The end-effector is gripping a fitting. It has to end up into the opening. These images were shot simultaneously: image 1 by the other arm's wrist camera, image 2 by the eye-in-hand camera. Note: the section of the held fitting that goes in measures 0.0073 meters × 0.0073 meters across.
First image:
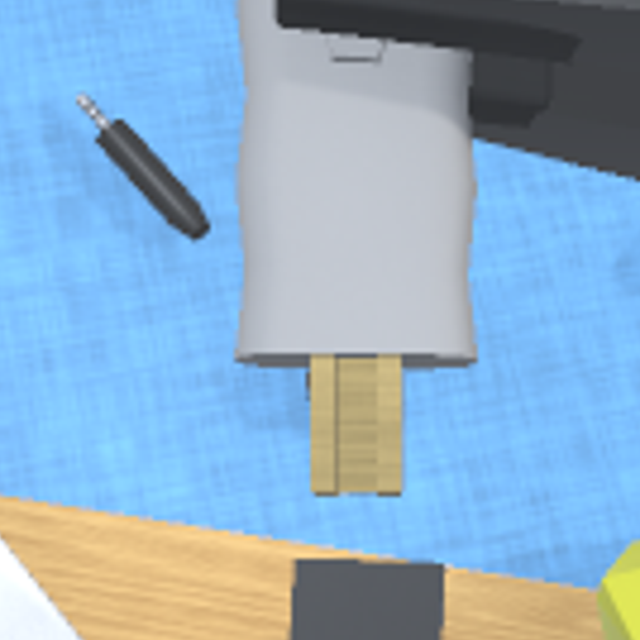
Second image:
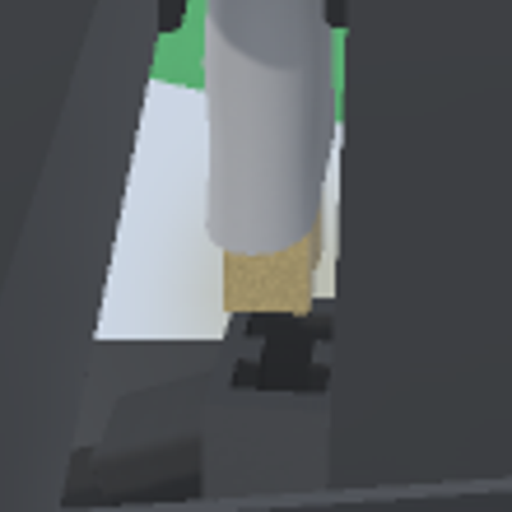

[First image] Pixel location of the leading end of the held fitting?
[357, 494]
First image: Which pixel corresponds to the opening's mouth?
[373, 563]
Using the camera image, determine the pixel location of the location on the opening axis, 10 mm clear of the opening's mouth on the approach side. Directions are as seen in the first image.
[379, 444]
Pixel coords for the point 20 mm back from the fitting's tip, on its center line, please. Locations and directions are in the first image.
[357, 256]
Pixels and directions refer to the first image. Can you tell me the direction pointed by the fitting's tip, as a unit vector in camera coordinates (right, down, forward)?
[0.02, 1.00, -0.08]
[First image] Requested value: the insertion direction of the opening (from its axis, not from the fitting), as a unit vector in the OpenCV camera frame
[-0.03, 0.99, -0.12]
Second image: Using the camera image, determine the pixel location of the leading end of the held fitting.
[274, 282]
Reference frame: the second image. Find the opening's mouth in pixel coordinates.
[287, 350]
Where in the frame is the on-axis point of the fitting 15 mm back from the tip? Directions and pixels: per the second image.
[274, 130]
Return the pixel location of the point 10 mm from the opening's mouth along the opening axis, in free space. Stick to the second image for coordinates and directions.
[290, 254]
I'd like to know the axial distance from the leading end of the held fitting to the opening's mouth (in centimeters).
0.56
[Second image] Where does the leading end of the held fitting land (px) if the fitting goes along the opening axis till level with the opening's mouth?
[273, 335]
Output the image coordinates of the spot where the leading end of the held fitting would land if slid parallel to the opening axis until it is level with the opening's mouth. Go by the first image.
[354, 562]
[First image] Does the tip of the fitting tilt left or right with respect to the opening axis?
right
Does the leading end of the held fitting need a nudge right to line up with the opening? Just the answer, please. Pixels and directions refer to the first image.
yes
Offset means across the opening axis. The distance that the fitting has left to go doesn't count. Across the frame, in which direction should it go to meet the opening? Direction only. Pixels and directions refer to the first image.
right
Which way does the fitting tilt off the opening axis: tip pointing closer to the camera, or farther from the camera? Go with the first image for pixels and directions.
farther
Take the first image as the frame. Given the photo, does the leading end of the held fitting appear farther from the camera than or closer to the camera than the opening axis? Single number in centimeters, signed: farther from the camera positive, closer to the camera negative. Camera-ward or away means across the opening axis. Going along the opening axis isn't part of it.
-0.15
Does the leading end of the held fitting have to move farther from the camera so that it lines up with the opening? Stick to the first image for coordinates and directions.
yes
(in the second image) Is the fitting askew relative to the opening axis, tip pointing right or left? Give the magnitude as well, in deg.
1 degree right
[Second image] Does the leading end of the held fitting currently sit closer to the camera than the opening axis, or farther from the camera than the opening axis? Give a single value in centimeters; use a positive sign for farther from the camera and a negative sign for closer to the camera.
0.18
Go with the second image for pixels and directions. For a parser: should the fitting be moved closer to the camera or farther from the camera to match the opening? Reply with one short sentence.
It should be moved closer to the camera.
